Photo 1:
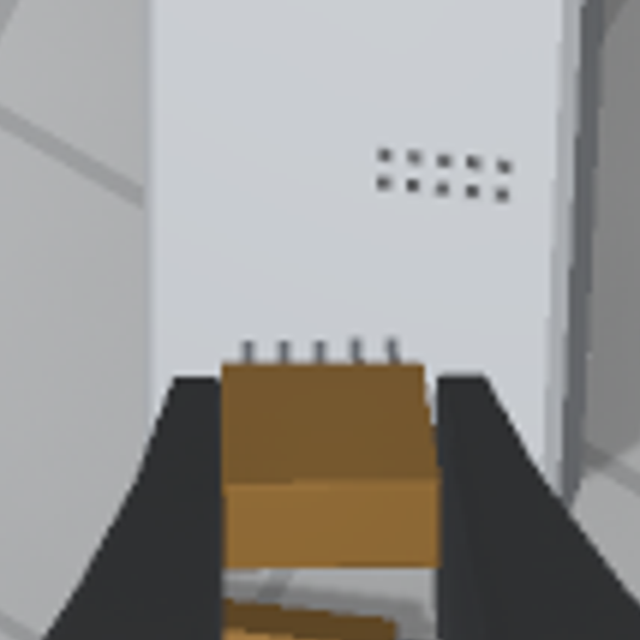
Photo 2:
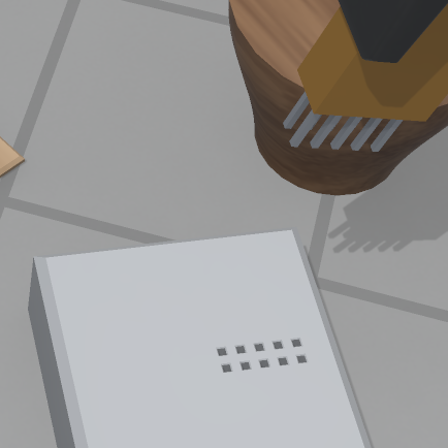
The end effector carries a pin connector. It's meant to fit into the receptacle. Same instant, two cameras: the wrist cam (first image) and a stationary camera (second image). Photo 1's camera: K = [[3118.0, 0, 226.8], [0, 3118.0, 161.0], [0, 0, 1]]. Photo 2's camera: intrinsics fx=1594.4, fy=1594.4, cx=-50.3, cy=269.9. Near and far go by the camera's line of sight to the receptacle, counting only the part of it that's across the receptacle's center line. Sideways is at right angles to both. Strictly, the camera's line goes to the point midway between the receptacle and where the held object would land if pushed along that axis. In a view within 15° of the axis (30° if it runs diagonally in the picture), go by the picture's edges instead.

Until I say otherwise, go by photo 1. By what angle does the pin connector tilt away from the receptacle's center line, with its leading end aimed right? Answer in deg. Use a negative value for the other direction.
-13.8
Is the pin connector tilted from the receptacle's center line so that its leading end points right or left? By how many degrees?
13.8° left
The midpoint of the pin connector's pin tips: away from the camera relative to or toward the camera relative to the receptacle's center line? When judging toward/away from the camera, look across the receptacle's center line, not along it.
toward
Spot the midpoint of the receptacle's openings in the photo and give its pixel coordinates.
(443, 175)
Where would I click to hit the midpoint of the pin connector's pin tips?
(320, 360)
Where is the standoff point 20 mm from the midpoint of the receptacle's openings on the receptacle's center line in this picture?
(391, 259)
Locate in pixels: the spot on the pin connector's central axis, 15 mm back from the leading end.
(326, 452)
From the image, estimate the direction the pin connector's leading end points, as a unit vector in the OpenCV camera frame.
[0.00, -0.35, 0.94]
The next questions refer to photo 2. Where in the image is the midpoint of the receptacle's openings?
(262, 354)
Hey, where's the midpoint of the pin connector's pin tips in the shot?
(330, 137)
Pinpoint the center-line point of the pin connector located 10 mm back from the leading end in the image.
(375, 77)
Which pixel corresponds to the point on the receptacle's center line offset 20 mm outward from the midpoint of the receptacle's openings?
(291, 268)
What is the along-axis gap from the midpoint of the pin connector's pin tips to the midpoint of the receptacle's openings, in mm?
43.7
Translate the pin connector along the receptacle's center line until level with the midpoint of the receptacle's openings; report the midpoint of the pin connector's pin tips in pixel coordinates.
(259, 347)
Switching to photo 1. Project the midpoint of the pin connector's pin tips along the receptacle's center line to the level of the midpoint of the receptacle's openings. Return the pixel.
(443, 162)
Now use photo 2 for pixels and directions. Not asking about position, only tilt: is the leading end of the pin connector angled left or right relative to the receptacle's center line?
left
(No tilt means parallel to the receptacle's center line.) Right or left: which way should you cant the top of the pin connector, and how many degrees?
Left, 13.5 degrees
